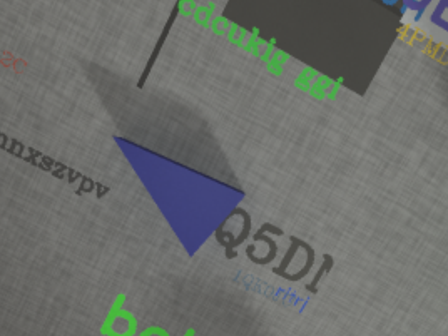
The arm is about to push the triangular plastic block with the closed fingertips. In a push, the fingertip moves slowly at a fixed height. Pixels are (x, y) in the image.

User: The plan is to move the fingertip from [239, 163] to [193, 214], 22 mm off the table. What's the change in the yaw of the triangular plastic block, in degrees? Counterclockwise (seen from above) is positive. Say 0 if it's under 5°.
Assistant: -37
